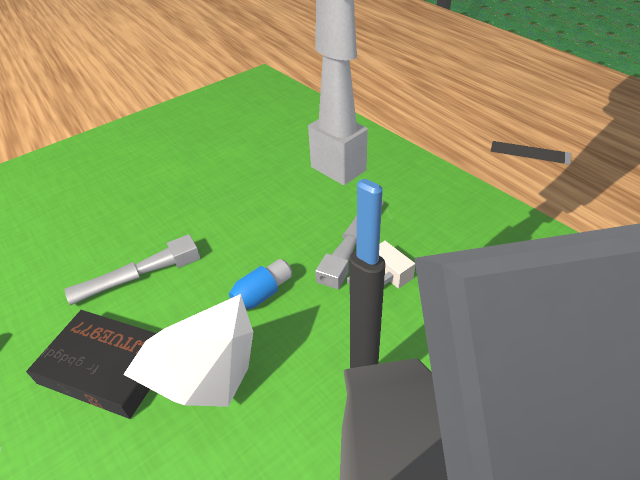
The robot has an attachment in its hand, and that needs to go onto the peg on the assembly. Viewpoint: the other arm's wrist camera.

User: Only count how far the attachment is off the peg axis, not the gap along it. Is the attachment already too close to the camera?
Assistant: No
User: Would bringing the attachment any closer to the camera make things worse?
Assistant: No
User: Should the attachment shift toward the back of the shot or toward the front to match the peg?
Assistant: Toward the front
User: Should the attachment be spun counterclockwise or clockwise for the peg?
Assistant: Counterclockwise
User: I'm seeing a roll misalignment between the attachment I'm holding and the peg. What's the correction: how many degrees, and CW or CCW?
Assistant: 5° CCW
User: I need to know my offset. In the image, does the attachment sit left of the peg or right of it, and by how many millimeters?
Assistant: Left of it, 9.7 mm
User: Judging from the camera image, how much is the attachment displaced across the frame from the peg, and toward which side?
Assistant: 9.7 mm toward the left
